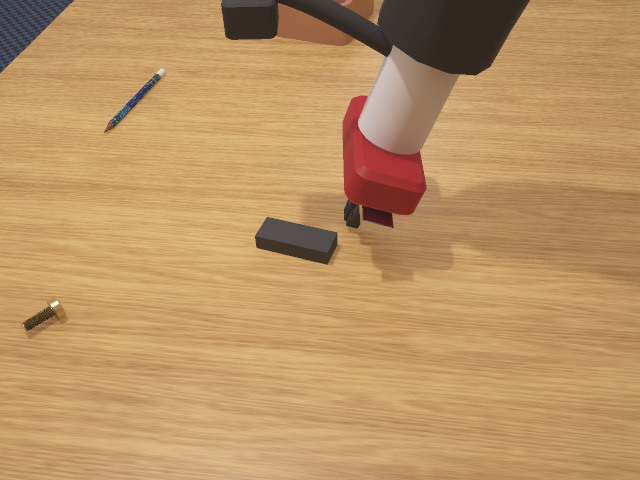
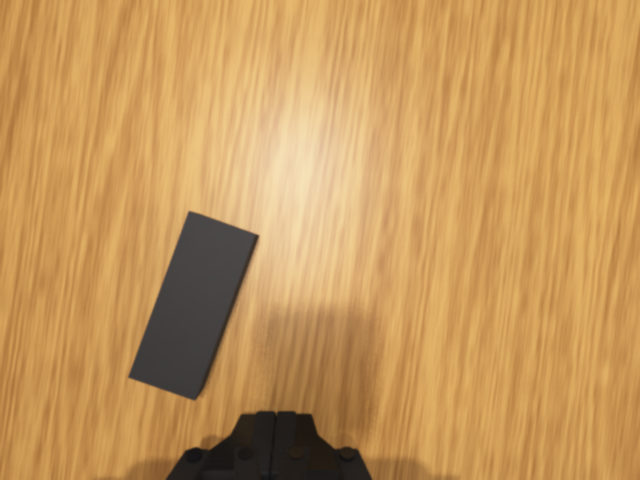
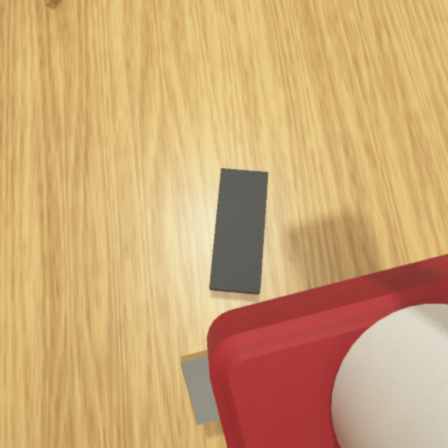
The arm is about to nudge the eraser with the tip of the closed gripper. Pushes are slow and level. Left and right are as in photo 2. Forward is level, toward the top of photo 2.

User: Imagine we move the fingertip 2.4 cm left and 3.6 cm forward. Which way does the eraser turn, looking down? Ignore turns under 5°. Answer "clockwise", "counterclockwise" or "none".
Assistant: clockwise

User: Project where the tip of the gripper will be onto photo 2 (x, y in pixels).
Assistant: [207, 321]
